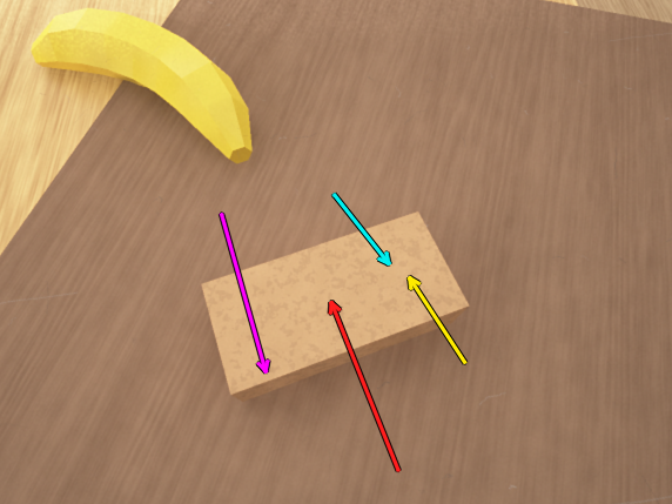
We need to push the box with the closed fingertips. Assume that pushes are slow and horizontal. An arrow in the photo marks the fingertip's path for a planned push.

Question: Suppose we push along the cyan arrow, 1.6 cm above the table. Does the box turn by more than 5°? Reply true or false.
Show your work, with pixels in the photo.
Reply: The push goes from [334, 194] to [388, 263].
In the photo, it goes mostly down.
The center of mass is at [332, 304].
The push's line passes right of the center of mass.
Pushing down, right of the center of mass, turns it clockwise.
Answer: true
